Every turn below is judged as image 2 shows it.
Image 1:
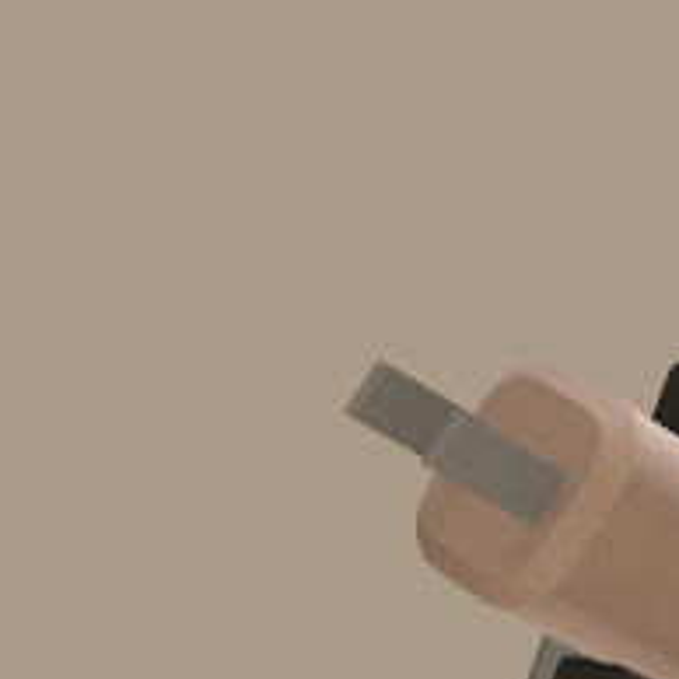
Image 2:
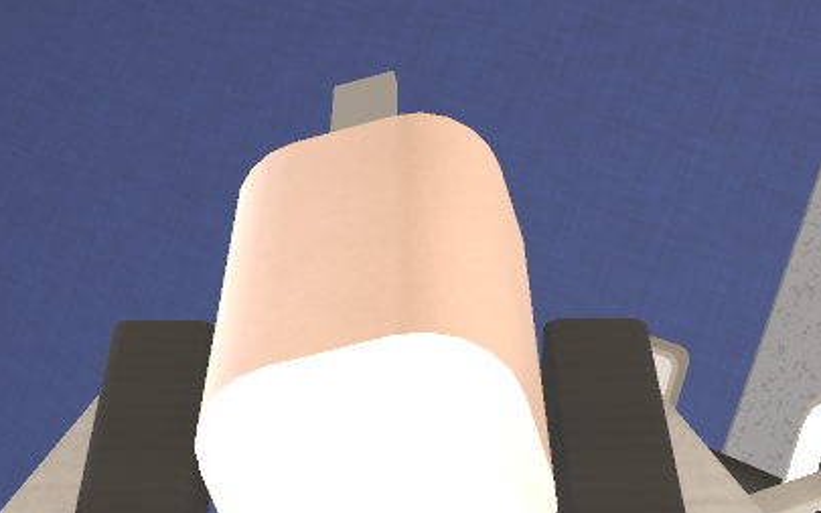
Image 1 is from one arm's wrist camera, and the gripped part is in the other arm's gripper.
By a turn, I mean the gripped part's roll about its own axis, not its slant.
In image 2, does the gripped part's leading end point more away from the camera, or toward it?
away
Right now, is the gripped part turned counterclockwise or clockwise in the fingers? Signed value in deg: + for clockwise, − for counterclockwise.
-17
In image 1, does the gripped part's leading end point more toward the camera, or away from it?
toward
